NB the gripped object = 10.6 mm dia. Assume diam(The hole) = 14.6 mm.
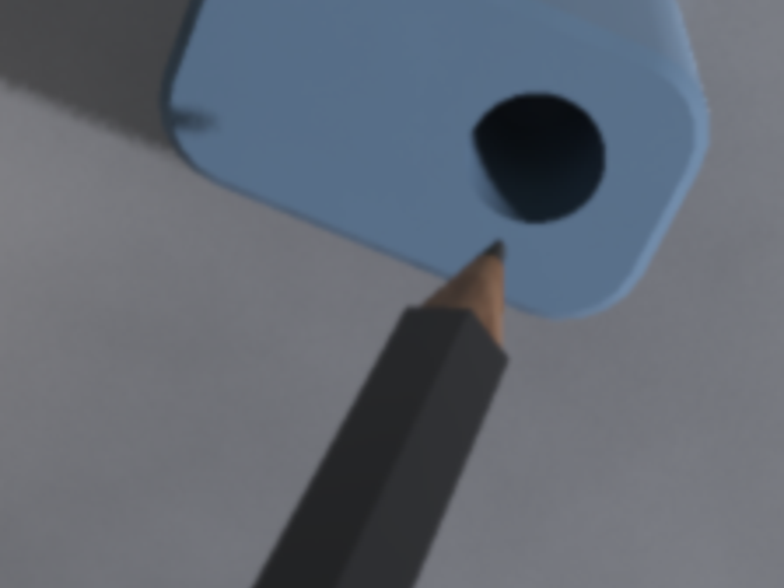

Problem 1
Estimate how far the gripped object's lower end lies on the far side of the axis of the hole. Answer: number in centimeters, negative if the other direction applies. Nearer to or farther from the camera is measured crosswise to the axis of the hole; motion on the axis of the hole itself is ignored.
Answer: -0.11
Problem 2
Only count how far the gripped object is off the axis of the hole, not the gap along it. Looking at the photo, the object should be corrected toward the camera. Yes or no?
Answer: No
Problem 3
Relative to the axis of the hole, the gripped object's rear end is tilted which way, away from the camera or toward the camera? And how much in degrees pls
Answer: 4° away
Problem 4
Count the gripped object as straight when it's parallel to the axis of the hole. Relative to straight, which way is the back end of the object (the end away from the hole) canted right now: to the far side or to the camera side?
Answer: Far side
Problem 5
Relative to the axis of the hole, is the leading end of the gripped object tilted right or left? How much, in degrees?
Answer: 11° right
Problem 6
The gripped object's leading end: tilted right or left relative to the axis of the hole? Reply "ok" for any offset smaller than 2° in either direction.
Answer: Right
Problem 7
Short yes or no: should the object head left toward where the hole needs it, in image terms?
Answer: No
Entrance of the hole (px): (535, 159)
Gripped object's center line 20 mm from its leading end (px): (445, 356)
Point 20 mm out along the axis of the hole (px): (534, 233)
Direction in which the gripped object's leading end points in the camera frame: [0.30, -0.48, 0.83]
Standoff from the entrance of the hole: 2.56 cm
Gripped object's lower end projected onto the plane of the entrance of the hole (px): (505, 148)
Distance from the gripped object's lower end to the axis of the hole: 0.33 cm
